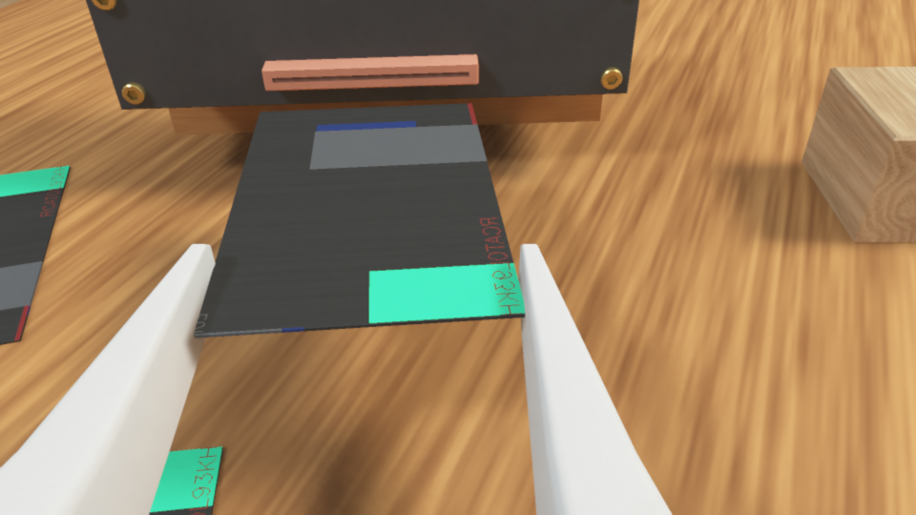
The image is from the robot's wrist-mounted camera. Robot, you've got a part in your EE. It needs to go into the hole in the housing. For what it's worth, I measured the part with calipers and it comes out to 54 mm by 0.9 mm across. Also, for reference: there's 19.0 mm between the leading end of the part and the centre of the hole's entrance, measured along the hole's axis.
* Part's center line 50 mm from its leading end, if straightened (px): (351, 221)
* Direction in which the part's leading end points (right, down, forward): [-0.09, -0.57, 0.81]

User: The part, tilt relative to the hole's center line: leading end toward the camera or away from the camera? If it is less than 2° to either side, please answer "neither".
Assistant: Away
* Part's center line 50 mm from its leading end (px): (365, 210)
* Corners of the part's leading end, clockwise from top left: (265, 111), (466, 103), (466, 106), (266, 114)
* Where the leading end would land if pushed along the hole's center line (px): (371, 77)
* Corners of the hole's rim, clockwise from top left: (275, 78), (466, 71), (466, 76), (276, 82)

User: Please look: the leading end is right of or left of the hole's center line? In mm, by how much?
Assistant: Right, 0.1 mm

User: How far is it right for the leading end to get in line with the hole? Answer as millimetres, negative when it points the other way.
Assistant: -0.1
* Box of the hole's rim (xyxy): [275, 71, 466, 82]
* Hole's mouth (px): (371, 77)

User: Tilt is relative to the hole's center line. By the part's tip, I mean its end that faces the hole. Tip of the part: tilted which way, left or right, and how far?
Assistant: 3° to the left

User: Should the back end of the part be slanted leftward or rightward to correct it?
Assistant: It should be slanted leftward.
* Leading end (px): (367, 108)
